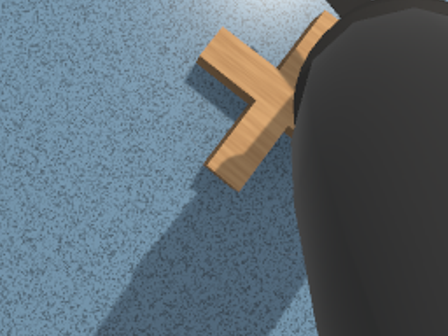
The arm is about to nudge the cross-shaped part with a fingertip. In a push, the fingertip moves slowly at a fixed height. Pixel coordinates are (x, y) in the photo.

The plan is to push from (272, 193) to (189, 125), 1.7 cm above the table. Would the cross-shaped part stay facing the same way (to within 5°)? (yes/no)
no
